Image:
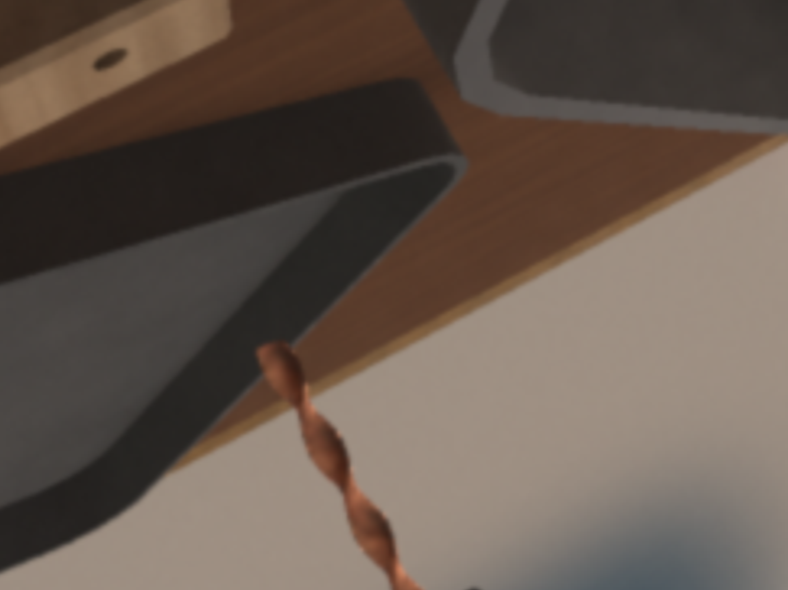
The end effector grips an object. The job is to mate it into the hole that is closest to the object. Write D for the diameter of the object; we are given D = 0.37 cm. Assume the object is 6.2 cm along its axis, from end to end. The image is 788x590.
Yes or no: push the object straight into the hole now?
Yes. It's lined up and straight, so guide it straight in.
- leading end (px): (270, 346)
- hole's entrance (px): (110, 59)
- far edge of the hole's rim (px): (114, 66)
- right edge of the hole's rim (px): (127, 50)
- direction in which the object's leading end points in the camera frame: [-0.50, -0.84, 0.21]
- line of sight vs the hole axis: 67 degrees
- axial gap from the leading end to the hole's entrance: 35 mm
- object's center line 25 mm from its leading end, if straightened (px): (393, 567)
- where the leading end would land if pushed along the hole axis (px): (110, 59)
